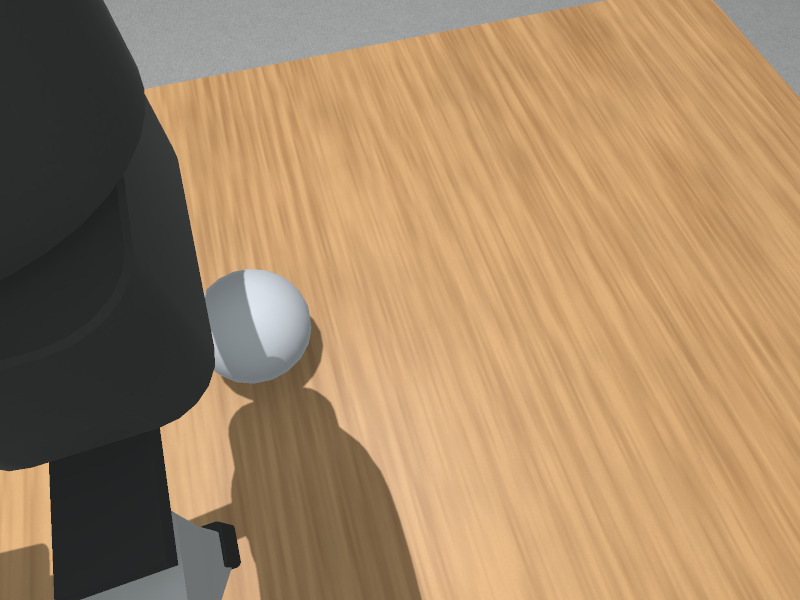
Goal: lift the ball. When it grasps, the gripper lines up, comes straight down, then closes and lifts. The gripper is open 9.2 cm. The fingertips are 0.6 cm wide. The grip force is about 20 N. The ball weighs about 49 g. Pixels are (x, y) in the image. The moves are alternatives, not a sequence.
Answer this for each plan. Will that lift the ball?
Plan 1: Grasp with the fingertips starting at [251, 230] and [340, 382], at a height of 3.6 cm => No
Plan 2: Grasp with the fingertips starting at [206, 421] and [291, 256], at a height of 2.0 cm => Yes
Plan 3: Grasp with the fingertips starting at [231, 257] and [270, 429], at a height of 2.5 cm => Yes
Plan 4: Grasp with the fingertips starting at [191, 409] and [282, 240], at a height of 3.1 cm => Yes
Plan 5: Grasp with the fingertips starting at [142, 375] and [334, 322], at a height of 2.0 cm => Yes
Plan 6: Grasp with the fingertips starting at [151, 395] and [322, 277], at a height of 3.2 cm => Yes
